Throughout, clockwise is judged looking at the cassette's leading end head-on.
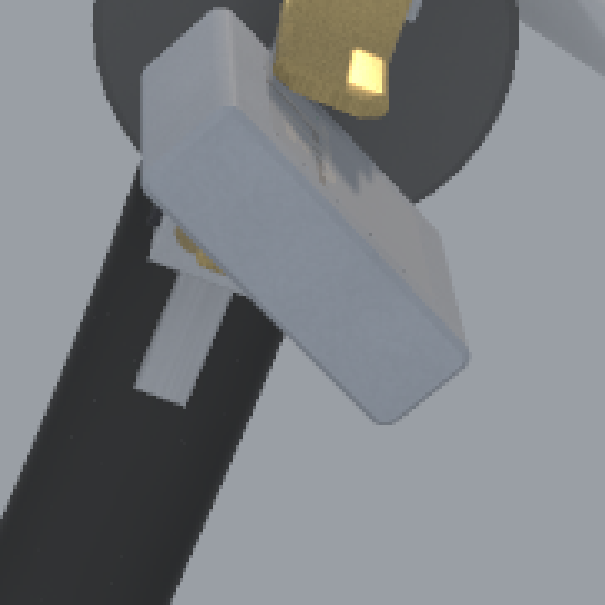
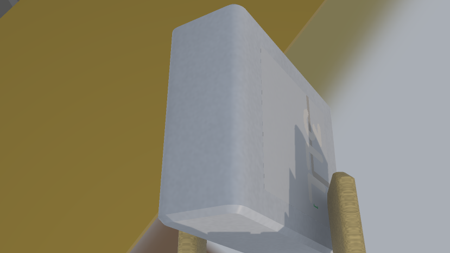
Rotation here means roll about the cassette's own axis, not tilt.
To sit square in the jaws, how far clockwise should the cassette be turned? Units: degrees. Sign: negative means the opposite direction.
-27
